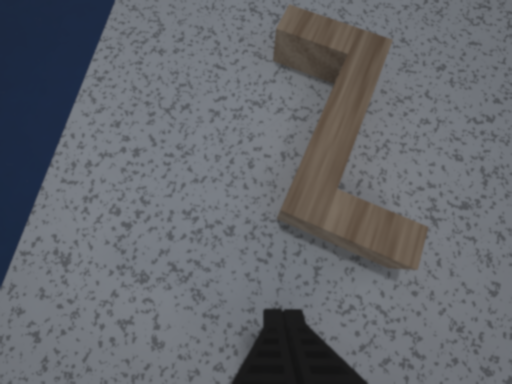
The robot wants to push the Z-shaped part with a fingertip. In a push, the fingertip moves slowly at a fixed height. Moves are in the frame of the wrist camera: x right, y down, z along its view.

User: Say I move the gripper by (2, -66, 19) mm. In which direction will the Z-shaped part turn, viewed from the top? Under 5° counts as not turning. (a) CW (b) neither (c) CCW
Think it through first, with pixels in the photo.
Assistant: The push goes from (282, 322) to (282, 172).
In the photo, it goes mostly up.
The center of mass is at (335, 127).
The push's line passes left of the center of mass.
Pushing up, left of the center of mass, turns it clockwise.
Answer: a
